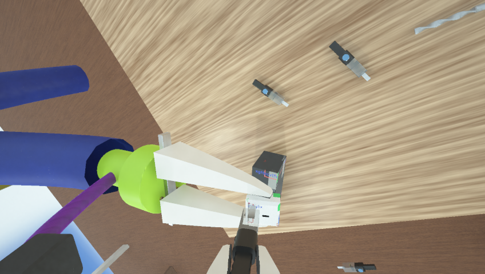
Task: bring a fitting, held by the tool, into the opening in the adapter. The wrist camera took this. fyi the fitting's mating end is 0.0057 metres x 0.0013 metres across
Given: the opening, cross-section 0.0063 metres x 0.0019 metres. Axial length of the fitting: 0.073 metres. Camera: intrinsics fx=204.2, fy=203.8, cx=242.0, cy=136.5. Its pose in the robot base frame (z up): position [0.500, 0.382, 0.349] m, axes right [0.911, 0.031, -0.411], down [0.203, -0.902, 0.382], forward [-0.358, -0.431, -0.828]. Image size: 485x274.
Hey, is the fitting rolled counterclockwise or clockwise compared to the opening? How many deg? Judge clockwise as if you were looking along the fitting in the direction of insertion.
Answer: Can't tell exactly from this view: somewhere between 36 degrees clockwise and 7 degrees counterclockwise. A closer look or another angle would help.

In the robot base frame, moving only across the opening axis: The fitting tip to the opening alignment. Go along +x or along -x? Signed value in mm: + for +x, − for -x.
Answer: 11.4

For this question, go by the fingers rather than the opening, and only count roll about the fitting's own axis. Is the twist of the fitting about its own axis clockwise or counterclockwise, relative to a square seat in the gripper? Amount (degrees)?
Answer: Hard to tell from this view: somewhere between 21 degrees clockwise and 21 degrees counterclockwise. I'd look again from closer, or from another side.

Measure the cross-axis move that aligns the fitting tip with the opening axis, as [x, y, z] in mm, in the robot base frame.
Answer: [11.4, -8.3, -1.7]

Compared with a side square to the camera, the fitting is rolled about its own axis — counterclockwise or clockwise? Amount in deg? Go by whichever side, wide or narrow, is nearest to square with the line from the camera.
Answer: Unclear from this view: somewhere between 12 degrees clockwise and 31 degrees counterclockwise. A closer look or another angle would help.

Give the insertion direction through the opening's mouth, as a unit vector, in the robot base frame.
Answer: [-0.25, -0.15, -0.96]

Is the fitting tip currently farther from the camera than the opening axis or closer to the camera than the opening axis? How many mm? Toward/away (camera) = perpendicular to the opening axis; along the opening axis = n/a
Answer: 8.0 mm closer

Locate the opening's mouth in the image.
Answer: (265, 216)

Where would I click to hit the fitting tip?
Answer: (253, 206)

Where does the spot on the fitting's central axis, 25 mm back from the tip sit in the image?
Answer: (249, 226)

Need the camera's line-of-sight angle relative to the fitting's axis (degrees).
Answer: 35

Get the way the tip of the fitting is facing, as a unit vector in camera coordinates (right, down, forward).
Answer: [0.16, -0.26, 0.95]

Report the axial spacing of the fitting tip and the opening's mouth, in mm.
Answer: 0.4

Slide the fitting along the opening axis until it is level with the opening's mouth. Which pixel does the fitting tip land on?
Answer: (253, 206)

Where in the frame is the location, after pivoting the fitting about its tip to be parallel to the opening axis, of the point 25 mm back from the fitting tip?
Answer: (249, 226)
